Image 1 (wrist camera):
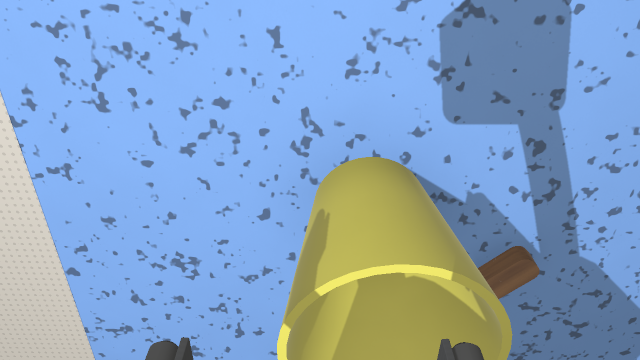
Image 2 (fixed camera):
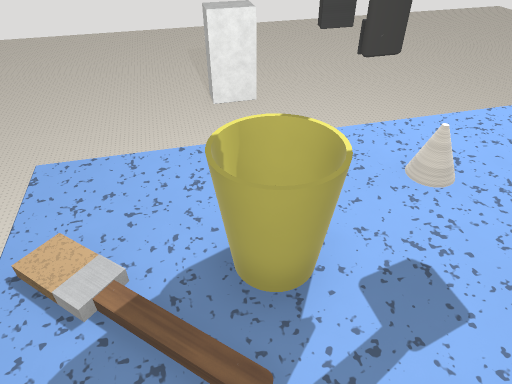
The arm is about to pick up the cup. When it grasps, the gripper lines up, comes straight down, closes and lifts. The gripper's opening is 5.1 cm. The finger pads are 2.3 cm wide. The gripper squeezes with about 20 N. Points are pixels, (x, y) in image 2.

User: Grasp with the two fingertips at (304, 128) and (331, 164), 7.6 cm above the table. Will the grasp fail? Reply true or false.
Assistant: true
